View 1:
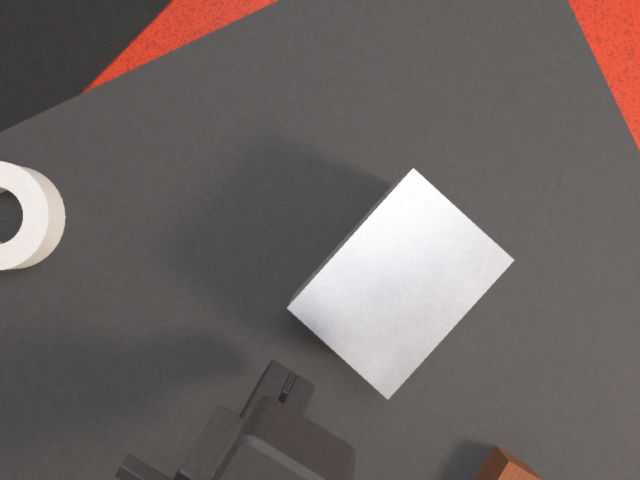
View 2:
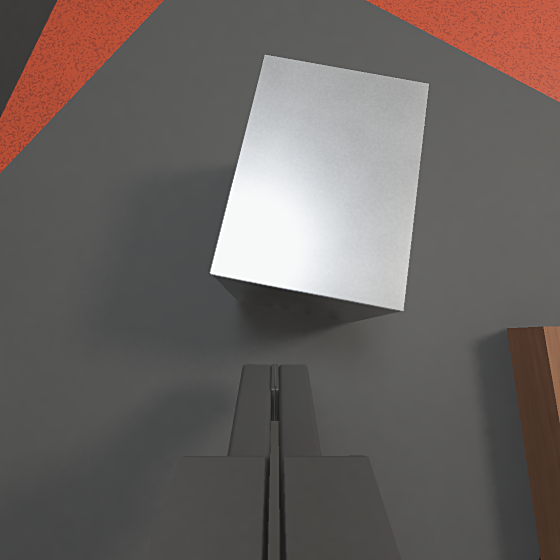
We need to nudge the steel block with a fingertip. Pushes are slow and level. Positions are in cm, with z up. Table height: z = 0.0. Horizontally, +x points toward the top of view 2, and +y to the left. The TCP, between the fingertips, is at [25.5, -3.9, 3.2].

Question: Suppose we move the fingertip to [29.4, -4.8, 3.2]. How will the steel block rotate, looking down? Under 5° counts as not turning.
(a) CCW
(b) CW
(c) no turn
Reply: c

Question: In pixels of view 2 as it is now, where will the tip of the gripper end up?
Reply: [296, 284]

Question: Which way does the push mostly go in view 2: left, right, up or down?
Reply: up

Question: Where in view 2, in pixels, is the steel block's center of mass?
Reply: [315, 212]
